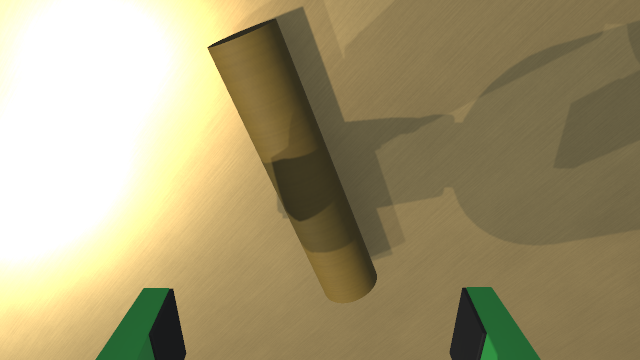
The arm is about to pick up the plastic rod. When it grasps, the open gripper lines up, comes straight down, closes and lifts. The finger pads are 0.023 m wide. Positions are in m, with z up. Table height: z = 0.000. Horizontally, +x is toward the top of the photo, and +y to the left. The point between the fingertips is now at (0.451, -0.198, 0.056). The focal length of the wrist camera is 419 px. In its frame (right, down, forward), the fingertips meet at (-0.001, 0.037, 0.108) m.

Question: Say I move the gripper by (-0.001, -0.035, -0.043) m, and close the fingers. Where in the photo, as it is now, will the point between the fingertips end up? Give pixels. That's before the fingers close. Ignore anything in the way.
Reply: (418, 231)

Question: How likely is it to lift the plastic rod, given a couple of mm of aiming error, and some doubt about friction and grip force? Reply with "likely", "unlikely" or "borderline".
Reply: unlikely
